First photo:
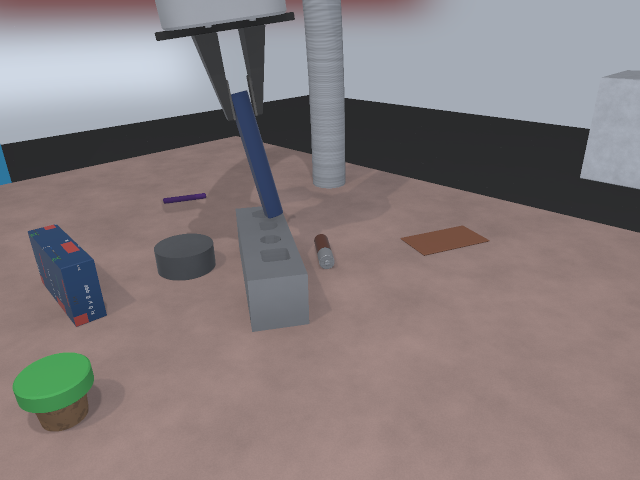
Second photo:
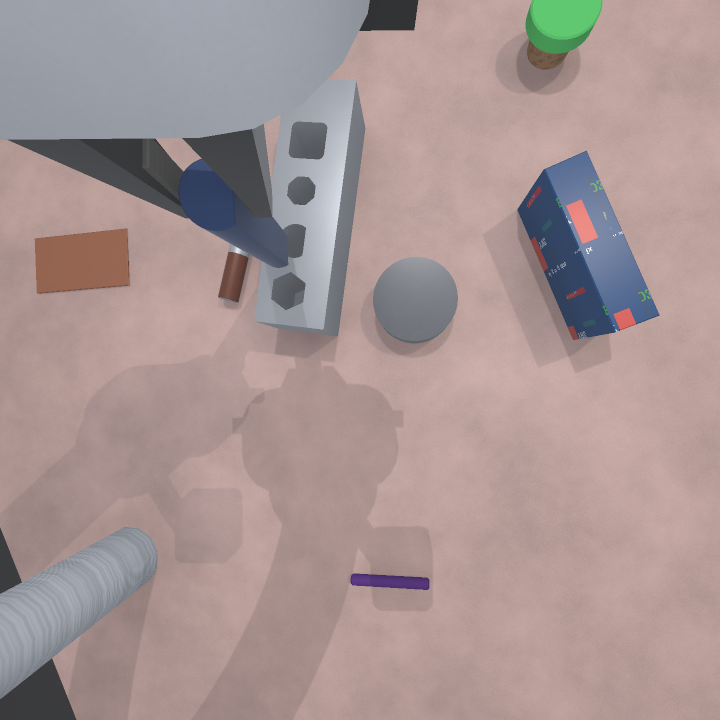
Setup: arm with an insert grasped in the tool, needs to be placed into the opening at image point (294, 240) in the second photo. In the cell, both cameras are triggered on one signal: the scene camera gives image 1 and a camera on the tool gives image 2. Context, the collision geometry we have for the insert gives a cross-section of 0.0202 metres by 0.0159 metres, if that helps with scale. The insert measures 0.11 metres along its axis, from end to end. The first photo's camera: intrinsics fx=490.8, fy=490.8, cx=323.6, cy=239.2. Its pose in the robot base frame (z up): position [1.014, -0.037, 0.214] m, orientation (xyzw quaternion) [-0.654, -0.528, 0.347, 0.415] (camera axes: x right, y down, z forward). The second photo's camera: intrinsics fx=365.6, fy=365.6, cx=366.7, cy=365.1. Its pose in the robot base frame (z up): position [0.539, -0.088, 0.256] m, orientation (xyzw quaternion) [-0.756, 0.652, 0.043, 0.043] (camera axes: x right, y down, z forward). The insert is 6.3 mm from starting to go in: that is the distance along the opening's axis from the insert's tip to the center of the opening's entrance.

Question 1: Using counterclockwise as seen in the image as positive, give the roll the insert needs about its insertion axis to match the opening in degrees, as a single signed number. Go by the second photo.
-8
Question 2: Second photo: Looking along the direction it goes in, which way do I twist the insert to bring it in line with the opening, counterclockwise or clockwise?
Twist it 8° clockwise.
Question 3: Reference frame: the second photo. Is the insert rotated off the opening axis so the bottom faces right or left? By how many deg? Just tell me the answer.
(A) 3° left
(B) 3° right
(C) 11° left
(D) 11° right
C
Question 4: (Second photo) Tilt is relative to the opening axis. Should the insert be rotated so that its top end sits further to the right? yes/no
no
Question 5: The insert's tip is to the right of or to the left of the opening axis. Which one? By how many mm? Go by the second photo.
Left, 8.1 mm
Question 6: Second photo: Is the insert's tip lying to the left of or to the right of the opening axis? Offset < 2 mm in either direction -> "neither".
Left
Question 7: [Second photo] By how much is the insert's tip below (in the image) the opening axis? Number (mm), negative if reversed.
7.3
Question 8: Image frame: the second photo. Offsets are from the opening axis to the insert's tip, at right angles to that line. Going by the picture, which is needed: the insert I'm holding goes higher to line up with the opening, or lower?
higher
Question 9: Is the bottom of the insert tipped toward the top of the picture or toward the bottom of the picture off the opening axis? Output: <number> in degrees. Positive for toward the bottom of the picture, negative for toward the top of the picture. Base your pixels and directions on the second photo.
-10
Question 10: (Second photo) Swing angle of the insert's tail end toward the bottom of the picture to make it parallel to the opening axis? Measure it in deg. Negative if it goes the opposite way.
-10
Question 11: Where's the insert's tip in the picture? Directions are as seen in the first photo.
(272, 215)
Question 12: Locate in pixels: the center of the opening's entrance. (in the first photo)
(266, 225)
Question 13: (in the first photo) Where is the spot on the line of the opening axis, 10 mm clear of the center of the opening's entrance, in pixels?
(265, 215)
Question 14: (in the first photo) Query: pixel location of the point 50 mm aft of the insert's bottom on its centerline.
(256, 162)
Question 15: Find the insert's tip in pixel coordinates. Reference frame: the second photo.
(277, 250)
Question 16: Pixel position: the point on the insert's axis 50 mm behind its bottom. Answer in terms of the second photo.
(259, 233)
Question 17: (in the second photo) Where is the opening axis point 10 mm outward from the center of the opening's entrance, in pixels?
(289, 234)
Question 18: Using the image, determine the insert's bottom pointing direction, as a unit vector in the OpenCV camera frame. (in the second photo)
[-0.07, -0.16, 0.98]
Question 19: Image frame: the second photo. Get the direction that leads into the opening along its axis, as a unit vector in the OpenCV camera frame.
[0.12, 0.01, 0.99]
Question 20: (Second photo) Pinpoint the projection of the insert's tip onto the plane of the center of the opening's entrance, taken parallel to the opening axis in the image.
(281, 253)
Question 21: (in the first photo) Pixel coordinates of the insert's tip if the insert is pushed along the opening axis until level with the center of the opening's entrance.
(273, 221)
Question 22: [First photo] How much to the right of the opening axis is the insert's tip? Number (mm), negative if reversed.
6.3
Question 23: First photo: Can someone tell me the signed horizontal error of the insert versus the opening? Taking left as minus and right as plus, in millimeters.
+6.3 mm
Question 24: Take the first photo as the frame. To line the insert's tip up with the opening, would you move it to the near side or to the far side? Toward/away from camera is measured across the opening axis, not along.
Near side
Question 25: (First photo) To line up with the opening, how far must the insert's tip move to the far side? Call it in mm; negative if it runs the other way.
-9.0
